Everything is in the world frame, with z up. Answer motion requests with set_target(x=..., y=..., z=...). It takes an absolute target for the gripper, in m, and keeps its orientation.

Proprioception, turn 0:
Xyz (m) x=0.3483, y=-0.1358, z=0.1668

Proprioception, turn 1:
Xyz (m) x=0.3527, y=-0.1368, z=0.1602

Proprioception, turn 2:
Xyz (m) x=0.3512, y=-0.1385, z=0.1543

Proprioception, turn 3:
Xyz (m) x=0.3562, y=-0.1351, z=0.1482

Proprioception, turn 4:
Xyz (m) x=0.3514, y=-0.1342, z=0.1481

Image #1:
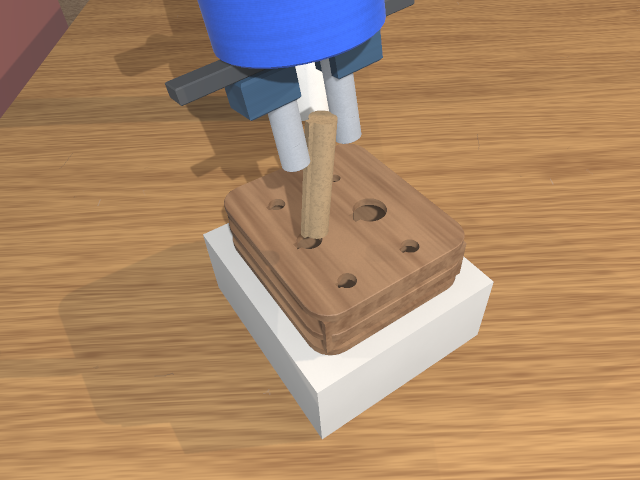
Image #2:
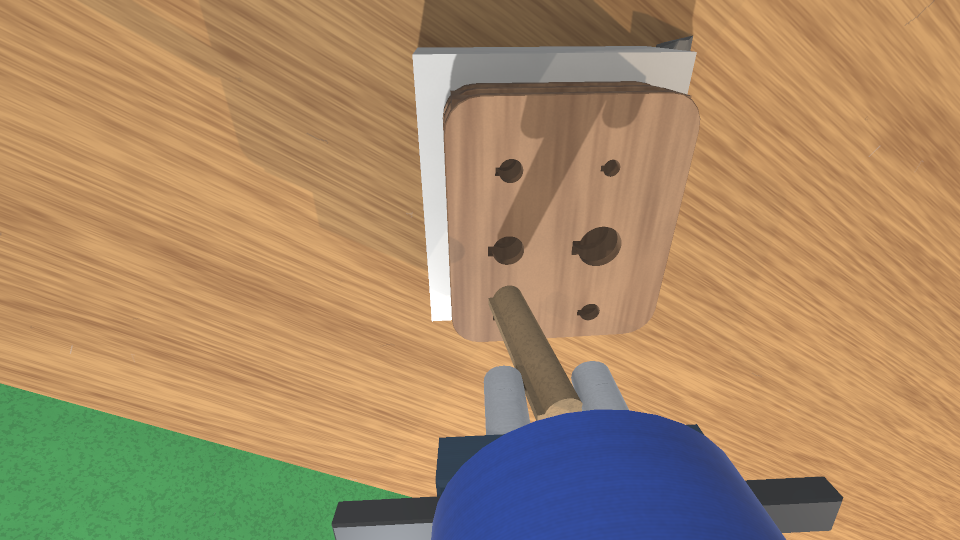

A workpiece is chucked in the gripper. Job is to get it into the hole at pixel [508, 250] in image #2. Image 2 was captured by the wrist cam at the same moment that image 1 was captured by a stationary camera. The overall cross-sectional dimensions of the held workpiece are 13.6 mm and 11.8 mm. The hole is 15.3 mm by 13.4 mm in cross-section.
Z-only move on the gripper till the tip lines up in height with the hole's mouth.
set_target(x=0.3514, y=-0.1342, z=0.1305)
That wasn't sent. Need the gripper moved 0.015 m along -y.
set_target(x=0.3514, y=-0.1492, z=0.1481)
